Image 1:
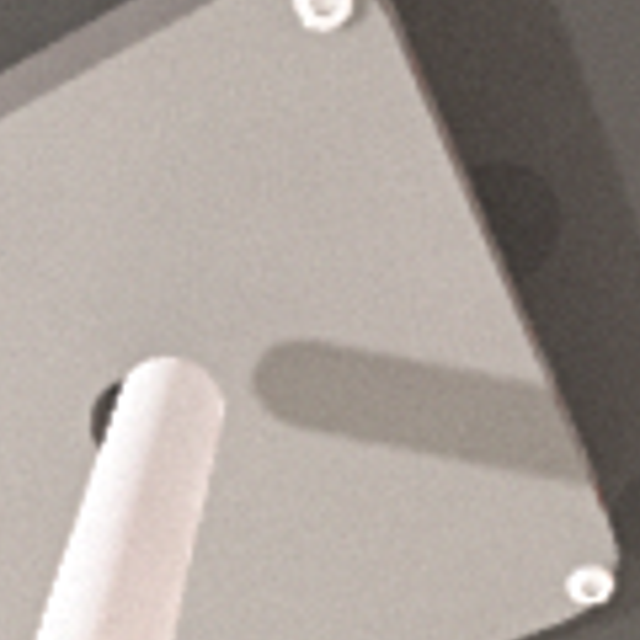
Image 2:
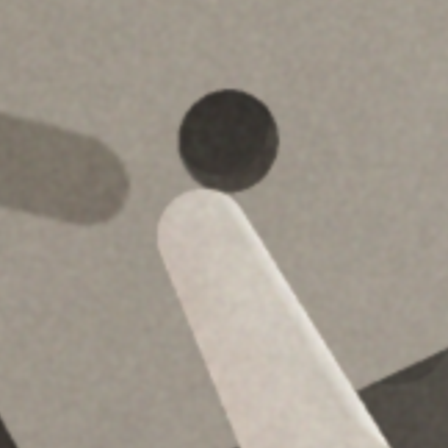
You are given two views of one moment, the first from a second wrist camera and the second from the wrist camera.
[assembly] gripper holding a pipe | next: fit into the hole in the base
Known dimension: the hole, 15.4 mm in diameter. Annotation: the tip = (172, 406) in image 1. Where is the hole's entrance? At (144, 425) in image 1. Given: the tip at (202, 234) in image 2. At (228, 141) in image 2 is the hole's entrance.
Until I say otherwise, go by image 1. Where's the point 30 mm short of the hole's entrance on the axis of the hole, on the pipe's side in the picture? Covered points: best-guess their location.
(136, 551)

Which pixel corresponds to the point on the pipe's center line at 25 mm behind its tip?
(145, 501)

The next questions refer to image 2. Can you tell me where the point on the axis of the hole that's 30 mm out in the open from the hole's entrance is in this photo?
(245, 177)

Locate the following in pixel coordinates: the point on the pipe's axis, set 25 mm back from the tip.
(231, 291)

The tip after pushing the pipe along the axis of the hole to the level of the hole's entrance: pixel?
(196, 215)

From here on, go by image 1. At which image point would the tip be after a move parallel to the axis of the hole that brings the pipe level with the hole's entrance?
(174, 352)

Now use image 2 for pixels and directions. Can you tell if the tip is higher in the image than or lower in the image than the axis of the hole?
lower

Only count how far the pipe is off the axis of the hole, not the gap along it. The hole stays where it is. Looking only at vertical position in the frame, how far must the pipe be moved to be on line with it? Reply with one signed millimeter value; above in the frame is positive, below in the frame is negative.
+11.0 mm

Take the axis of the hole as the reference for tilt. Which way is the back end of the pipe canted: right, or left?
It's canted right.

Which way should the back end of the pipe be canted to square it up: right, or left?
It should be canted left.

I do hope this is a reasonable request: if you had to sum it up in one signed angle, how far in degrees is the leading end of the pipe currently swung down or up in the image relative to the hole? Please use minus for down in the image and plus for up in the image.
+5°

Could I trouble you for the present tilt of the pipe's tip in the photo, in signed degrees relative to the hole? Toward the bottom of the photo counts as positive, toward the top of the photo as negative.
-5°

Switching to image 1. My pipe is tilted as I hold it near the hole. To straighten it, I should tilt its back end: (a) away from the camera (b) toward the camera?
a

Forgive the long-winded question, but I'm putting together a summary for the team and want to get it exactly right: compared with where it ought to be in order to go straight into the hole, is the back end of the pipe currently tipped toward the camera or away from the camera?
Toward
